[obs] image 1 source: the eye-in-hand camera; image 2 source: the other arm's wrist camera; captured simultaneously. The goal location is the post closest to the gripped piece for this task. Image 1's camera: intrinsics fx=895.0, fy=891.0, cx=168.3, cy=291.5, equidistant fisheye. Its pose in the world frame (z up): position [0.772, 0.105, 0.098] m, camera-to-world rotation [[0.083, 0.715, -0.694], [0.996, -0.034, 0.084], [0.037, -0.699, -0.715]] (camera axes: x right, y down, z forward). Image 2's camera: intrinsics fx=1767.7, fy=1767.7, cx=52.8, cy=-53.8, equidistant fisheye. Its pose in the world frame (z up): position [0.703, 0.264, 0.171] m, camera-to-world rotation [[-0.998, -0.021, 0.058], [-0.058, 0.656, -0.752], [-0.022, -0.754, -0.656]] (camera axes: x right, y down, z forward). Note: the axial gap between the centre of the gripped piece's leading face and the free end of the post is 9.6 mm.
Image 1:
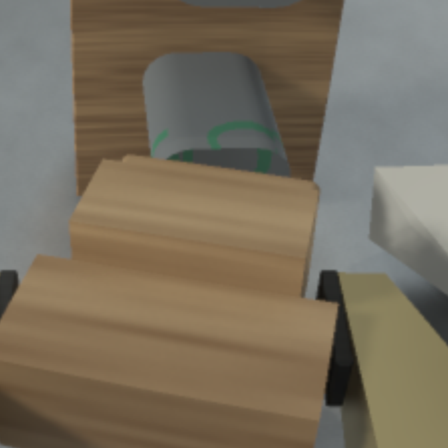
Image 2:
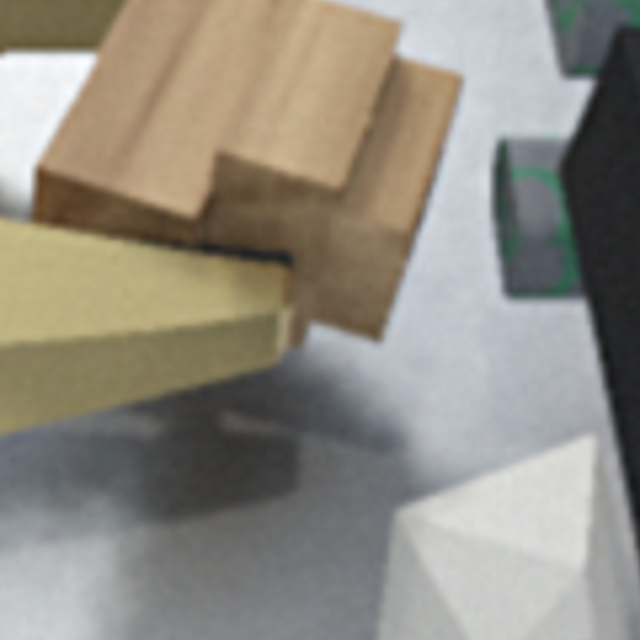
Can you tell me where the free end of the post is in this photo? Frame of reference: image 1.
(222, 179)
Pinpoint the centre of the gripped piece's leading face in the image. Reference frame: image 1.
(218, 220)
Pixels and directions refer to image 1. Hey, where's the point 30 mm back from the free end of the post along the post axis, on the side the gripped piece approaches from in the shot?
(250, 314)
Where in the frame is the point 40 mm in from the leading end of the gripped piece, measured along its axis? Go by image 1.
(152, 413)
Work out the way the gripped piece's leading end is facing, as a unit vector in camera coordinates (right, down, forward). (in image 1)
[0.24, -0.65, 0.72]
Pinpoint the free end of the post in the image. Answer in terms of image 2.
(504, 218)
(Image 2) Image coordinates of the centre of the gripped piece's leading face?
(425, 207)
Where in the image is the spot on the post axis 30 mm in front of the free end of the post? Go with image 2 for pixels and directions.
(259, 215)
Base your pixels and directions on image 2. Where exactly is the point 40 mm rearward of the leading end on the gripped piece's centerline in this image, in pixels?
(118, 113)
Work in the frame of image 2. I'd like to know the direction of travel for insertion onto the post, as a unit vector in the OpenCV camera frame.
[1.00, 0.02, -0.06]
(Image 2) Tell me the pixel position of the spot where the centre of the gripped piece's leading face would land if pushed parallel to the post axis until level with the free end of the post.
(502, 208)
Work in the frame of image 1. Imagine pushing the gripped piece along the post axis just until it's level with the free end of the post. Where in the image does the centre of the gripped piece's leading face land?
(210, 182)
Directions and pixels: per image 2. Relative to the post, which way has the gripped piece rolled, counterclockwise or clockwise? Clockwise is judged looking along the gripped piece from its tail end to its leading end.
counterclockwise
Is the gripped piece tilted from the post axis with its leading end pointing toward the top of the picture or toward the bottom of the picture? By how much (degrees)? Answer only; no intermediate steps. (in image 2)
down, 16°
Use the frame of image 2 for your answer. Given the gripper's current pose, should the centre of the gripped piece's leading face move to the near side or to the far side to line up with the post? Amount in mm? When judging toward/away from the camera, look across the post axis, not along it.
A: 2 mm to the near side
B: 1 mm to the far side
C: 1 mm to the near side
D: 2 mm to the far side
A
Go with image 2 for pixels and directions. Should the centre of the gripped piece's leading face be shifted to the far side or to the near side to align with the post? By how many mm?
near side, 2 mm
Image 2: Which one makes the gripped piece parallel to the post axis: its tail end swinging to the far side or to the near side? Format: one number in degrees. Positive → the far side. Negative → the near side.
-10
